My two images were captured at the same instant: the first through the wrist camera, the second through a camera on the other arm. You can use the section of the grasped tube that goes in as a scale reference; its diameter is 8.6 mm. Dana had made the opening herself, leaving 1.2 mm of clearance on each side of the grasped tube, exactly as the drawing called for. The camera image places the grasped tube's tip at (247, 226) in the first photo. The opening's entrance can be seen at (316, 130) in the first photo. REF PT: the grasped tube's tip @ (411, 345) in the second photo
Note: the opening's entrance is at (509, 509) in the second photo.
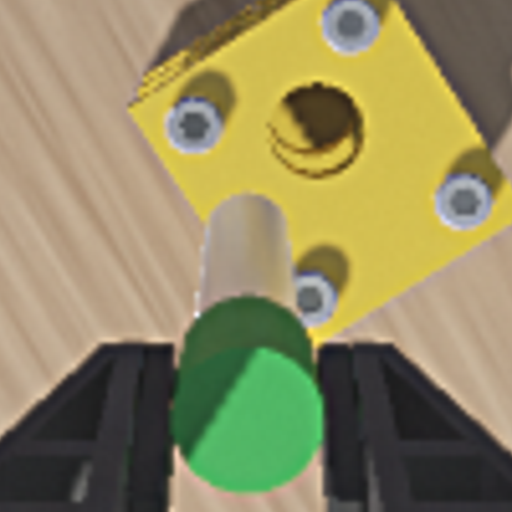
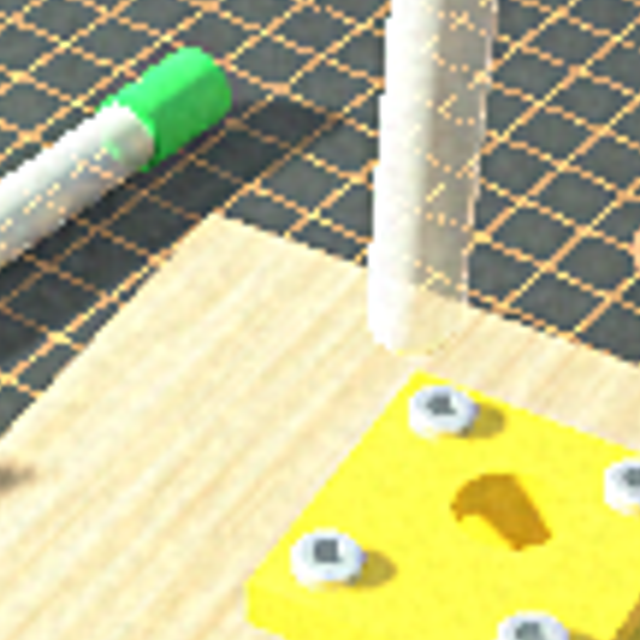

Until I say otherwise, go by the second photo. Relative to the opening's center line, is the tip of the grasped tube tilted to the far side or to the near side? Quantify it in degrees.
0°
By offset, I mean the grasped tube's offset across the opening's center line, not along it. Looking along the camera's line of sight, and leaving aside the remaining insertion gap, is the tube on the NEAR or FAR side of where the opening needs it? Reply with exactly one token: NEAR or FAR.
FAR
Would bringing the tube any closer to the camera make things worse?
No
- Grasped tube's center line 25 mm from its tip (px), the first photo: (247, 280)
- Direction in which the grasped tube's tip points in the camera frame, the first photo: [0.00, -0.16, 0.99]
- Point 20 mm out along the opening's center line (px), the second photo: (531, 347)
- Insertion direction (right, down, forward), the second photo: [-0.01, 0.69, 0.72]
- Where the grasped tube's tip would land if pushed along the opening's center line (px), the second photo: (397, 482)
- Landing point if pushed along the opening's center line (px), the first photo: (247, 196)
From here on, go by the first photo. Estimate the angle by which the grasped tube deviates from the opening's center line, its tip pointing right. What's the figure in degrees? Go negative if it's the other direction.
0
